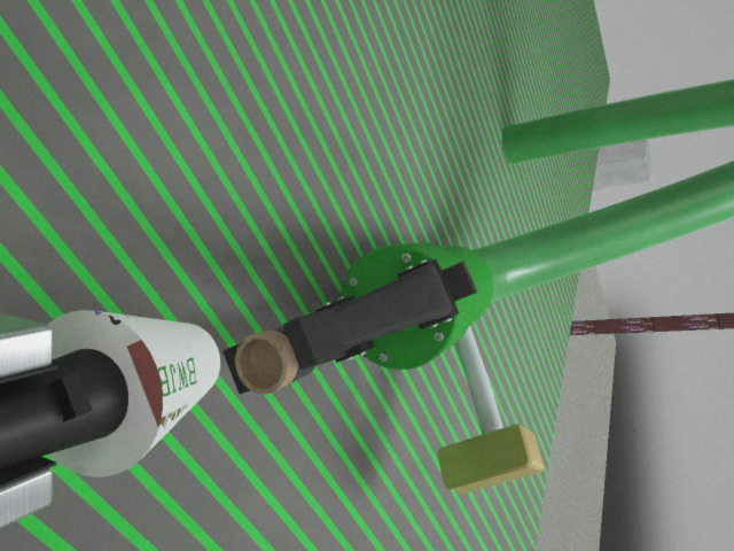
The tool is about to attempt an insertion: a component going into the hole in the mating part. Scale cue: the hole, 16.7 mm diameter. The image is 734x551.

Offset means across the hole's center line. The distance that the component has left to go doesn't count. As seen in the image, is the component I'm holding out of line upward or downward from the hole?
upward
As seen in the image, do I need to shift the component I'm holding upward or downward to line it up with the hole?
downward
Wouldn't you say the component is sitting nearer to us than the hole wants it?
No
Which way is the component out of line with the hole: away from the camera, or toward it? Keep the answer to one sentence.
It is out of line away from the camera.
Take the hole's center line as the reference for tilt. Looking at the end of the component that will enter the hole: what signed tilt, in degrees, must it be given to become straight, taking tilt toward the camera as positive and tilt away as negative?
8°
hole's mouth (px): (259, 364)
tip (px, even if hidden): (198, 356)
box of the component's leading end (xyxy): [179, 334, 218, 378]
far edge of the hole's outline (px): (240, 370)
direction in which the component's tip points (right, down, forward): [0.26, -0.04, 0.96]
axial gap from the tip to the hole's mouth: 2.18 cm
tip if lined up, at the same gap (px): (220, 380)
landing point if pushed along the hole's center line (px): (240, 342)
